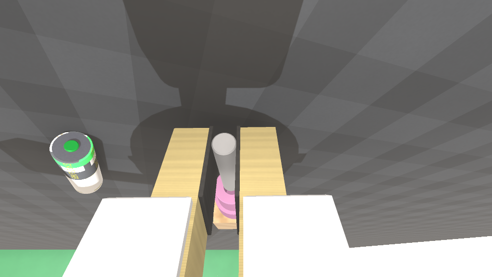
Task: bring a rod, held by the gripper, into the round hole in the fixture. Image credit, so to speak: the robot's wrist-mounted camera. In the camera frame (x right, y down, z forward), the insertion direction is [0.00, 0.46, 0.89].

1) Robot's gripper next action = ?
It's lined up and straight, so slide it straight in.
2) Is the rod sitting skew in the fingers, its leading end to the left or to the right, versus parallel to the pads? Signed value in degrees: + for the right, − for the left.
0
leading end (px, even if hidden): [231, 182]
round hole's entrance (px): [232, 186]
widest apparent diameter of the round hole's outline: 17 px
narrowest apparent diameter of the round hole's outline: 17 px
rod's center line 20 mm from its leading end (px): [228, 169]
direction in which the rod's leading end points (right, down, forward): [0.00, 0.46, 0.89]
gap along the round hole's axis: 6 mm
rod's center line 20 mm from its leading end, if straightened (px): [228, 169]
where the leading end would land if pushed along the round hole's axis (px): [231, 186]
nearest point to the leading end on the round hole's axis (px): [231, 182]
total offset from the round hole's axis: 0 mm
